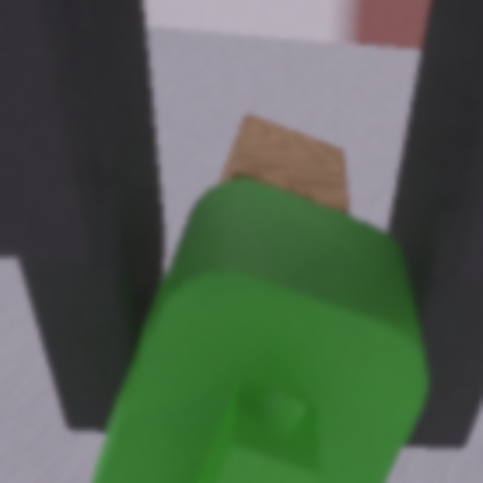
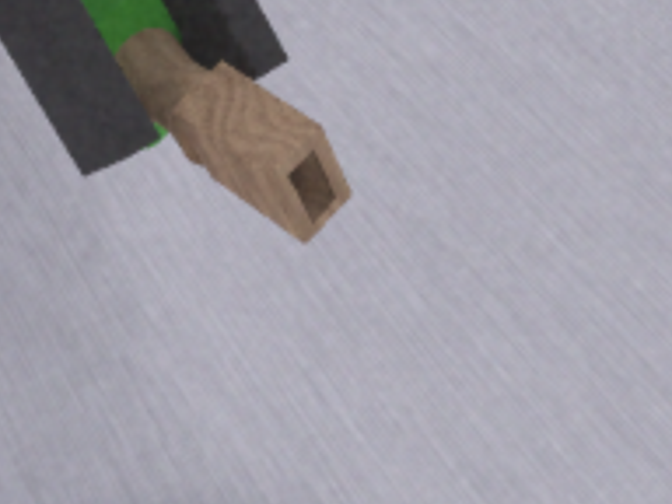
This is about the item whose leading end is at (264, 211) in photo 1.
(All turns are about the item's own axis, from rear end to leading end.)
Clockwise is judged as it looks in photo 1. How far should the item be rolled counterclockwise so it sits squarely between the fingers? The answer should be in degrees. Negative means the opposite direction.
18
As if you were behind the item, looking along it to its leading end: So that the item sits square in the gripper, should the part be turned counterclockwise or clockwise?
Counterclockwise
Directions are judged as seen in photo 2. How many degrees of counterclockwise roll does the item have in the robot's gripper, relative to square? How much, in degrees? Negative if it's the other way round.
18
